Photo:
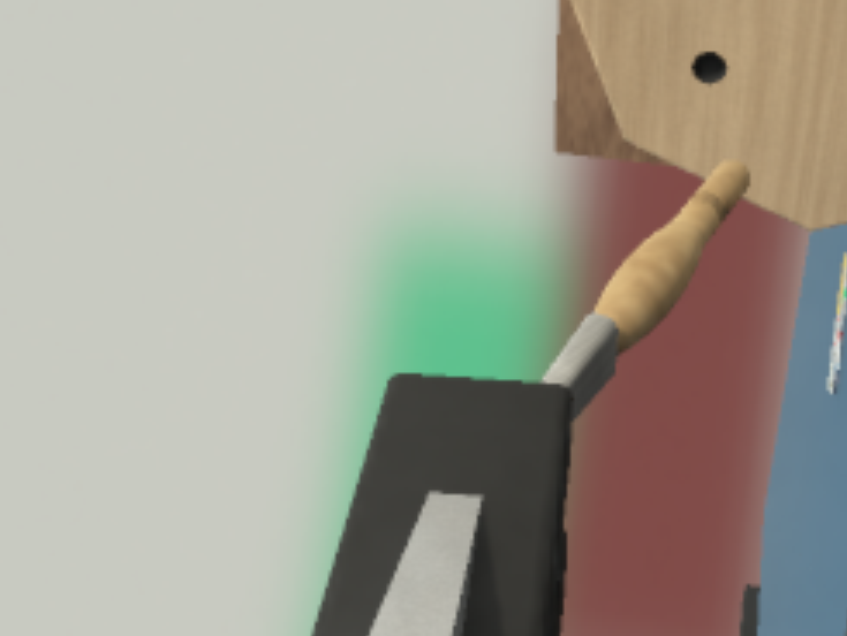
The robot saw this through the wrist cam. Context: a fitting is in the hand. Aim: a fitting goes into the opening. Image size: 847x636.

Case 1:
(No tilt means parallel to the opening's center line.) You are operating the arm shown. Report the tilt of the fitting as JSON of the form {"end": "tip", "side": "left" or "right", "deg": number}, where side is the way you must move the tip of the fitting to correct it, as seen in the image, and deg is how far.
{"end": "tip", "side": "left", "deg": 17}
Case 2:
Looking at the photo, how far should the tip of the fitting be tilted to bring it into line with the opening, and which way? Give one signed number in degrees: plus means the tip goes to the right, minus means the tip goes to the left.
-17°
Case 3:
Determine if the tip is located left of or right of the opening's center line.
Right
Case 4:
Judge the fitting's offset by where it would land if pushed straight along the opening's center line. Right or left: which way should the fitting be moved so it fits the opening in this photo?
left
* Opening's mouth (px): (709, 67)
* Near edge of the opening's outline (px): (711, 51)
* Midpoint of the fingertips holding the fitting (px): (482, 486)
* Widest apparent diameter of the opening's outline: 35 px
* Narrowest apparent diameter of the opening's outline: 32 px
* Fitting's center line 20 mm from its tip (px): (661, 268)
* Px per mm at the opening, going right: 8.2
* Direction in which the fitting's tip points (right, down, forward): [0.42, -0.49, 0.76]
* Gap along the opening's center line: 26.0 mm
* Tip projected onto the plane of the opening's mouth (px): (746, 69)
